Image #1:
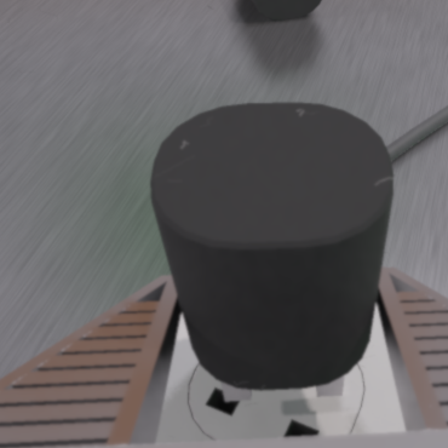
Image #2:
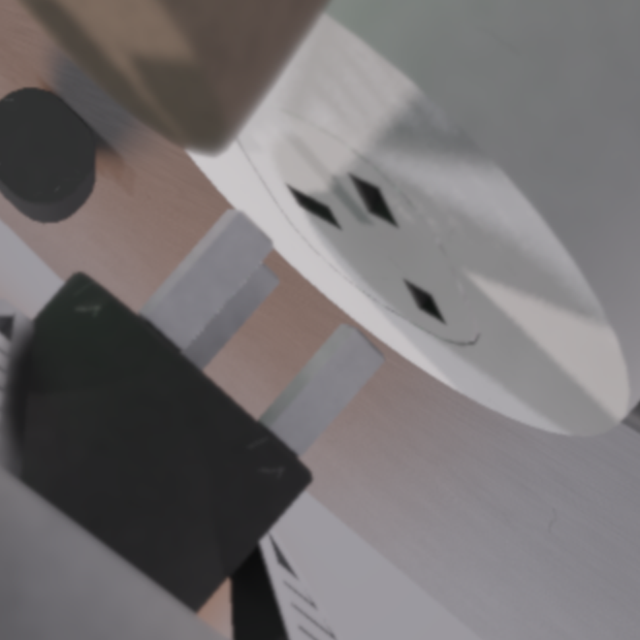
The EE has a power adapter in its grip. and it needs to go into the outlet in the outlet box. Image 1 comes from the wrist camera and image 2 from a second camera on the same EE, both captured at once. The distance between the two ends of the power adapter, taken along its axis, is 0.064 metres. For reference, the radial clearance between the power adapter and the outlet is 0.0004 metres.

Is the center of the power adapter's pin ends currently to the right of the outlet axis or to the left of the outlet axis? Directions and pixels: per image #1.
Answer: right

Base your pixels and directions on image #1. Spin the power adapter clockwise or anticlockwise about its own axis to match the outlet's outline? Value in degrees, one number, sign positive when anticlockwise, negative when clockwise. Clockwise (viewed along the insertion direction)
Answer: -26

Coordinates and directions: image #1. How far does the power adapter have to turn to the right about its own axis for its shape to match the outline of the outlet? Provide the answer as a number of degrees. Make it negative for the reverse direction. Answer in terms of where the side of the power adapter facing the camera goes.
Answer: -26

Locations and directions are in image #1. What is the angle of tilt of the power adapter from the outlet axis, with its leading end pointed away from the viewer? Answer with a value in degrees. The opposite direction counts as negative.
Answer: -1

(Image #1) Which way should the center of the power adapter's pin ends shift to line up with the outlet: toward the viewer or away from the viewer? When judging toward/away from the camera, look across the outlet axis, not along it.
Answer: toward

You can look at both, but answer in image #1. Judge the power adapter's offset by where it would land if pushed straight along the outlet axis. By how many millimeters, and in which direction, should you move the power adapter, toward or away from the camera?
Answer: 2.7 mm toward the camera

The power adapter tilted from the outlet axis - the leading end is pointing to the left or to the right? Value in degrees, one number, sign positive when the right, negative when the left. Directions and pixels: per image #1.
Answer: 2

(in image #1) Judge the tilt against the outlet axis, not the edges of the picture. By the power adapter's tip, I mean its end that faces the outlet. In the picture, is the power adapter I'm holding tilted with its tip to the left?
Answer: No
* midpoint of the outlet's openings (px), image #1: (277, 386)
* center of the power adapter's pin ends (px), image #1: (283, 357)
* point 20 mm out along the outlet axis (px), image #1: (277, 347)
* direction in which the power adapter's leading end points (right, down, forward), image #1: [-0.01, 0.65, 0.76]
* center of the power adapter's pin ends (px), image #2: (282, 274)
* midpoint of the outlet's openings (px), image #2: (350, 226)
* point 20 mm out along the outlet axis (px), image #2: (249, 335)
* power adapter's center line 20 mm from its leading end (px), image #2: (185, 385)
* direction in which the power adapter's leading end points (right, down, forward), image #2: [0.66, -0.75, 0.02]
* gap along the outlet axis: 10.5 mm
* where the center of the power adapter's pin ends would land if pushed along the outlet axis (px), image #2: (334, 217)
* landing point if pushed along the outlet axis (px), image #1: (282, 377)
